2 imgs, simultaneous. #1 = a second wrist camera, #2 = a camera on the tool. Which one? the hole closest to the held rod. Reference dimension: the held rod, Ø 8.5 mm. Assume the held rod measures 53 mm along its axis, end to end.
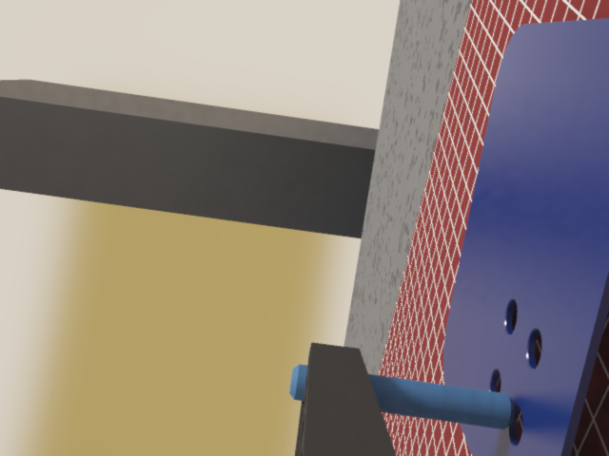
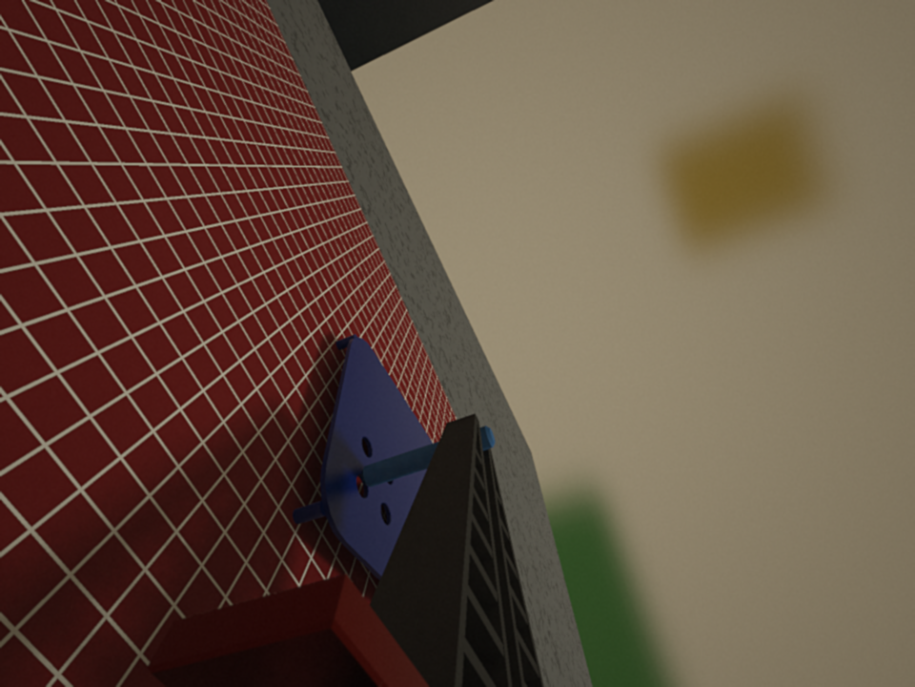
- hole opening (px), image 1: (515, 425)
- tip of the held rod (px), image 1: (510, 412)
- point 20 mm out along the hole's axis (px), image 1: (431, 414)
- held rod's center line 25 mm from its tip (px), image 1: (408, 397)
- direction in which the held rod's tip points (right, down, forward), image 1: [0.99, 0.14, 0.02]
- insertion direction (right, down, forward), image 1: [0.99, 0.14, 0.03]
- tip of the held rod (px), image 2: (365, 477)
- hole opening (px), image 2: (362, 486)
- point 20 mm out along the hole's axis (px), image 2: (409, 471)
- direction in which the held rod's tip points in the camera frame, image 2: [-0.93, 0.34, 0.16]
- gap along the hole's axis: 0 mm
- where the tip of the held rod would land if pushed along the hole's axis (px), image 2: (364, 477)
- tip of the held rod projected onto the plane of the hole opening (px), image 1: (511, 412)

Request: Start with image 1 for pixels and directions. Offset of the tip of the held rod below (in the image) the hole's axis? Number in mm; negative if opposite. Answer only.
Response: -3

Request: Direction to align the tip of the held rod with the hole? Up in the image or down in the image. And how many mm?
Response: 3 mm down

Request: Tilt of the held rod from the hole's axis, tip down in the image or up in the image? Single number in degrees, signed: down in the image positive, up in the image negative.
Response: +1

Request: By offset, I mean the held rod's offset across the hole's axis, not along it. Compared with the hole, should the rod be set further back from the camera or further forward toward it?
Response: Further forward

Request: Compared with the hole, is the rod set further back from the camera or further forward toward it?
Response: Further back
